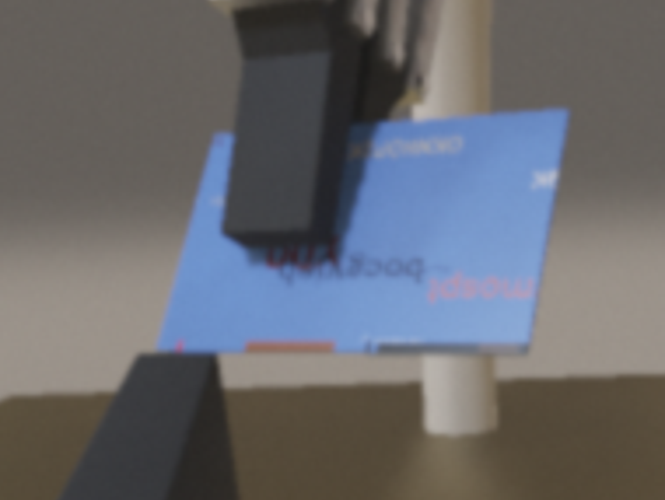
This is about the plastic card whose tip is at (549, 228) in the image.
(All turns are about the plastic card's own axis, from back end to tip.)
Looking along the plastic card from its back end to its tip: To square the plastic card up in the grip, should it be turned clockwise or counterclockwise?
clockwise

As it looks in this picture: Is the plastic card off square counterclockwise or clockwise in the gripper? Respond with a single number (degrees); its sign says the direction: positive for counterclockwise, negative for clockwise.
-8

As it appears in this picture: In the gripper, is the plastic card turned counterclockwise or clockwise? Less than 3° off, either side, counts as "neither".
clockwise
